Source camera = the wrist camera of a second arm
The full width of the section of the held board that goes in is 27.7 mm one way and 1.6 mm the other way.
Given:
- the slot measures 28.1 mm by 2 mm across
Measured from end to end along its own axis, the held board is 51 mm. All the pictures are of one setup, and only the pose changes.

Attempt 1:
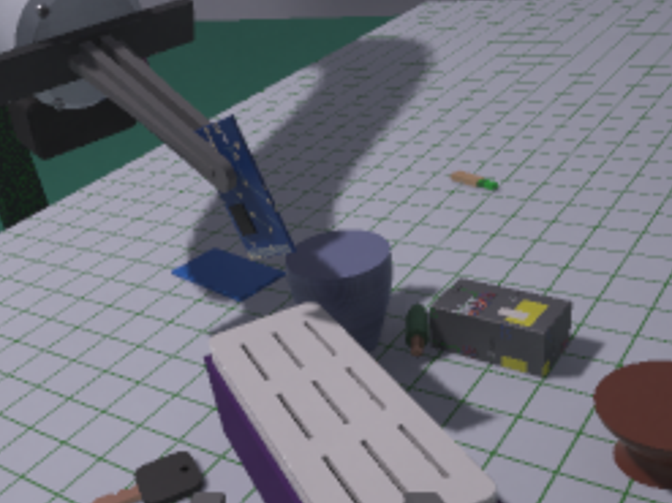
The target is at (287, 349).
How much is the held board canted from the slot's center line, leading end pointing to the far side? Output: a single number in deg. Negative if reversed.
-13
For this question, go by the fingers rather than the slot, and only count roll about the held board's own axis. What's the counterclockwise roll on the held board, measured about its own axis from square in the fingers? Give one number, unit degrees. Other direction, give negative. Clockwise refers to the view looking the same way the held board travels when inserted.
4
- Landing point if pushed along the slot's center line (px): (286, 325)
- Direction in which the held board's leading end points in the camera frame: [0.42, 0.83, 0.36]

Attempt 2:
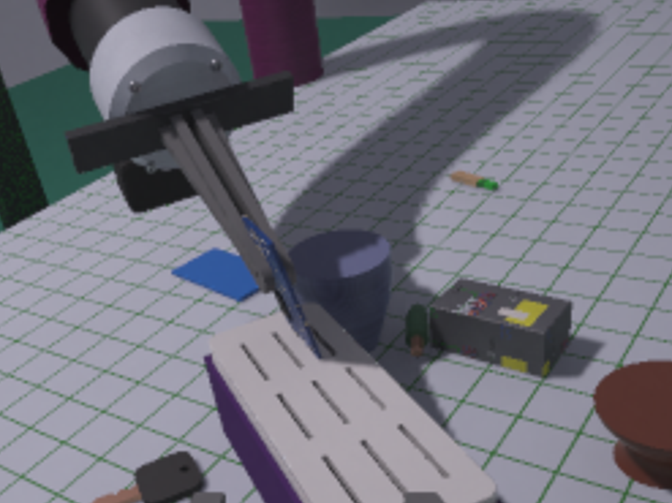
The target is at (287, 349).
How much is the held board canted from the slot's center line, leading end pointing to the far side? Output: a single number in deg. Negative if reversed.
3
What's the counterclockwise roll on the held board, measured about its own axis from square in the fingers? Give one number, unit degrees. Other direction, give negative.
0
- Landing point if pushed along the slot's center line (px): (305, 342)
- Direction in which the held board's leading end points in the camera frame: [0.34, 0.71, 0.61]

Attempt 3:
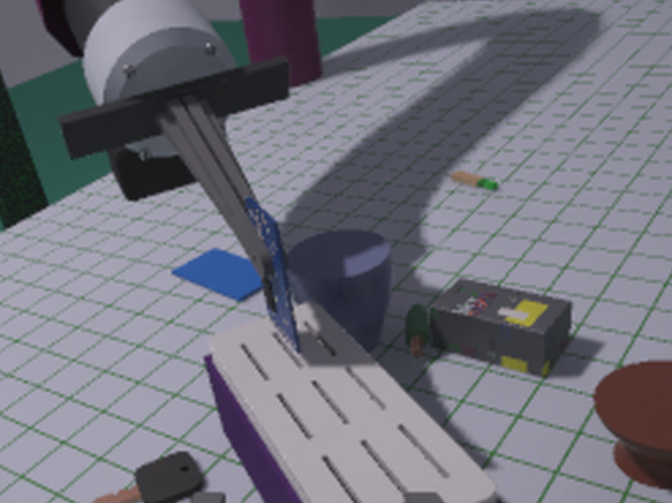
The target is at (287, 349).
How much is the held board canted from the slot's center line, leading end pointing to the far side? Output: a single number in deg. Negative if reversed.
0
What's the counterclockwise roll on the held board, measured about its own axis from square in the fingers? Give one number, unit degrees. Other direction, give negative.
0
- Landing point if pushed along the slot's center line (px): (287, 349)
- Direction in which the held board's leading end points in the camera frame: [0.16, 0.80, 0.58]

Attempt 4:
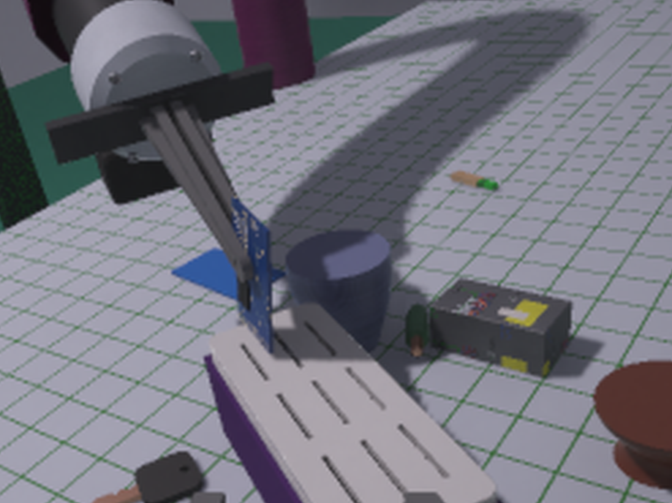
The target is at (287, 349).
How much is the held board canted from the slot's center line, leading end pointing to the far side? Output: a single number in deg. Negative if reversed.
6
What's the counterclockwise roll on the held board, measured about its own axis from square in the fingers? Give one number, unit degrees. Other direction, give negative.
4
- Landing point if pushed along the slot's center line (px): (257, 343)
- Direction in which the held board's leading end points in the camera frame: [0.01, 0.76, 0.65]

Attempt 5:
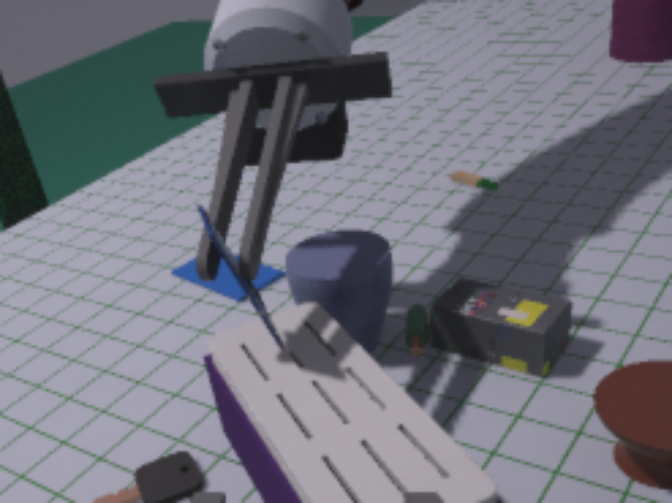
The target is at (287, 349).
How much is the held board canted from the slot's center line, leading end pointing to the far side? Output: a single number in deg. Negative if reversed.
3
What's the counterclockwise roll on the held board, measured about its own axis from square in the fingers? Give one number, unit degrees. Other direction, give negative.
28
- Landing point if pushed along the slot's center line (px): (278, 350)
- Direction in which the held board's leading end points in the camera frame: [0.44, 0.67, 0.59]

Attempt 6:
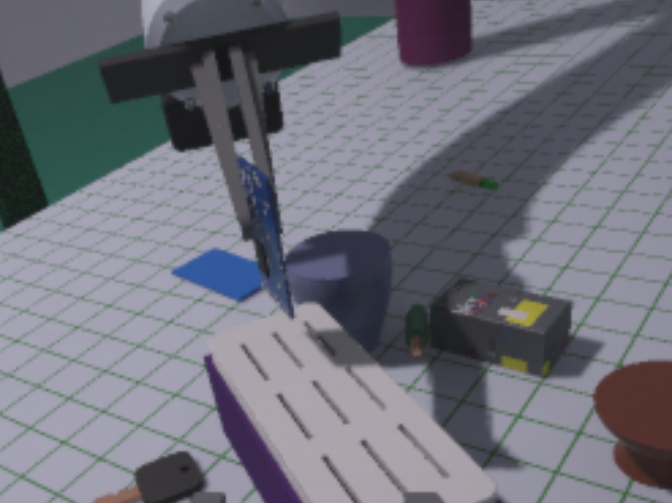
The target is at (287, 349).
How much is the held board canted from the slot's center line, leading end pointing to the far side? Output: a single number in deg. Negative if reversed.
0
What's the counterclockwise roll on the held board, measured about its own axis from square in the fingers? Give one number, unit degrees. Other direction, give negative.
15
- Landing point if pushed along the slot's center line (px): (287, 349)
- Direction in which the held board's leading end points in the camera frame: [0.16, 0.80, 0.58]

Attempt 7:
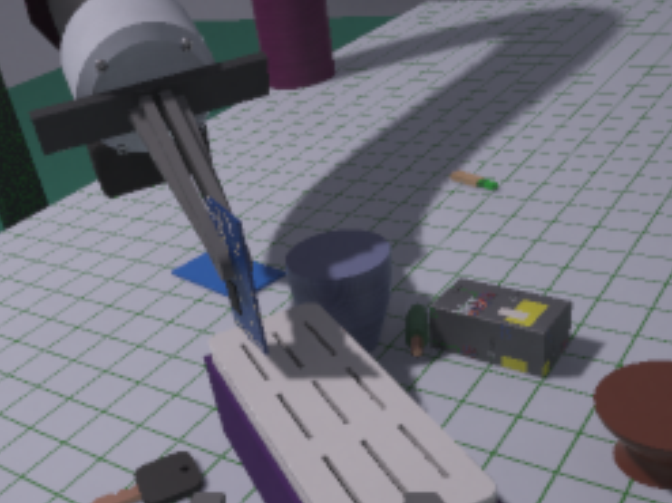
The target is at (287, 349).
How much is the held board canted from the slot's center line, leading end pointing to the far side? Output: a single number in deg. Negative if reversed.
0
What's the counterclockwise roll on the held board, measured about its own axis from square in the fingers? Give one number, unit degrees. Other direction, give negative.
6
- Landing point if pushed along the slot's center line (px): (256, 361)
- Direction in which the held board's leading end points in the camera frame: [0.16, 0.80, 0.58]

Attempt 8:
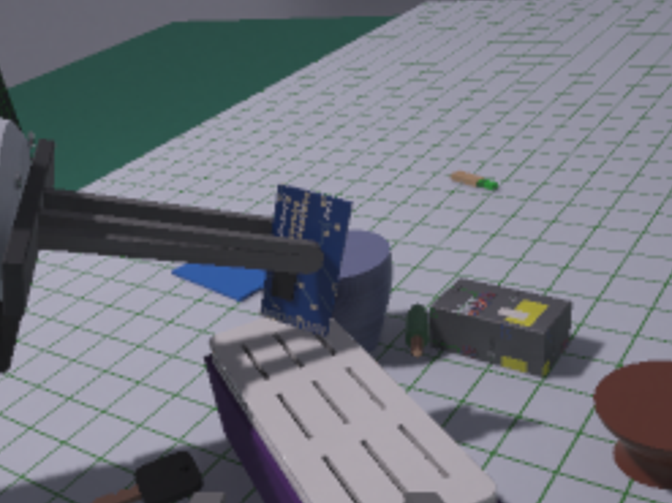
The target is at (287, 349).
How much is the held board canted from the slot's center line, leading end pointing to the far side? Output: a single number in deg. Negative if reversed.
-6
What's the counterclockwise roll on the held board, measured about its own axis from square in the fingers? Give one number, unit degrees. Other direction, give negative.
-33
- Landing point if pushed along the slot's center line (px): (295, 338)
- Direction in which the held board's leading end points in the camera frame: [-0.15, 0.87, 0.47]
